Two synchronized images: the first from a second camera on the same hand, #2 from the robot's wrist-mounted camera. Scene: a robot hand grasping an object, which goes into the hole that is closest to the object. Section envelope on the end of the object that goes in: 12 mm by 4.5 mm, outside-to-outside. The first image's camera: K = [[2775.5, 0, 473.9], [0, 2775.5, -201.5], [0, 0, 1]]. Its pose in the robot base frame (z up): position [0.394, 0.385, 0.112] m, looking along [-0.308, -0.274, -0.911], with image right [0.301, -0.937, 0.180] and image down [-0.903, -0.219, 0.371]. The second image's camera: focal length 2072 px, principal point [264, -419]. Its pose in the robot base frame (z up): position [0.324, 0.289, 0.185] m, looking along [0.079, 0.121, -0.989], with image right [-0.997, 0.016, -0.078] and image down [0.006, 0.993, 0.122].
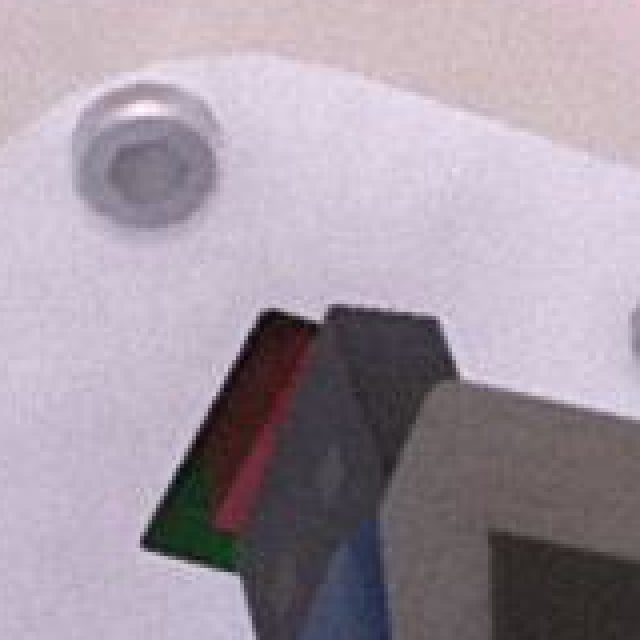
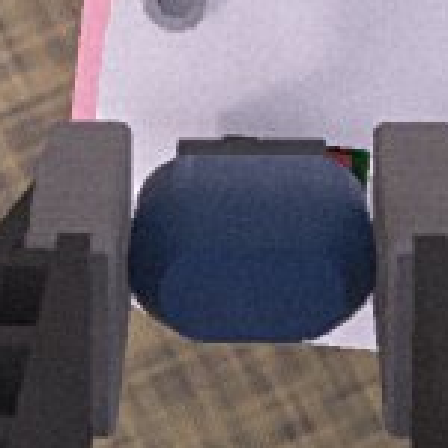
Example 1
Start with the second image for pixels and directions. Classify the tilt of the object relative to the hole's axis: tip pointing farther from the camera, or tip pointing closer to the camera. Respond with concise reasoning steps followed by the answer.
If it were straight, the object would be seen about 23° from end-on
It's seen about 16° from end-on
Its back end leans 23 - 16 = 7° closer to the camera, so its tip points farther from the camera
Answer: Farther
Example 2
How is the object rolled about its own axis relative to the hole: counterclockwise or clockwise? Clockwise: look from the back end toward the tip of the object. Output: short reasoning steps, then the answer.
Across its tip, its midline runs from [177, 165] to [325, 166]
Matched to the hole, that would run from [177, 157] to [324, 174]
So it's rolled about 6° counterclockwise
Answer: Counterclockwise
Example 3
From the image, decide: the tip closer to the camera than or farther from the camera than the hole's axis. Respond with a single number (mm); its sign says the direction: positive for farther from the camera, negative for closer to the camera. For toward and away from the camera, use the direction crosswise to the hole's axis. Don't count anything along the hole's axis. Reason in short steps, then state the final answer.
The second image: tip at [251, 165], hole at [293, 170]
The first image: tip at [333, 432], hole at [256, 445]
Let g be the gap along the axis, d the offset away from the second image's camera, and s the offset to the right in the second image
s ≈ -3.4 mm
In the second image it looks -0.5 mm out along the axis: 0.4 g + 0.92 d + 0.02 s = -0.5
In the first image it looks -0.1 mm out along the axis: 0.64 g - 0.28 d + 0.72 s = -0.1
Solving: g = 2.9 mm, d = -1.7 mm
Answer: -1.7
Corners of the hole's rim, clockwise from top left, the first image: [263, 304], [381, 340], [249, 579], [134, 548]
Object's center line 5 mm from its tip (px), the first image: [362, 524]
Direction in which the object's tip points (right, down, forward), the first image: [-0.25, -0.47, 0.84]
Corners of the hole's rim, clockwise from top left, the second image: [221, 134], [372, 150], [364, 207], [215, 191]
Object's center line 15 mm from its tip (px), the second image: [252, 225]
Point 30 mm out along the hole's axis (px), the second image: [302, 353]
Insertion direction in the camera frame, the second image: [-0.01, -0.13, 0.99]
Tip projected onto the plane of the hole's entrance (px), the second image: [251, 151]
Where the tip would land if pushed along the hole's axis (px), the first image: [325, 383]
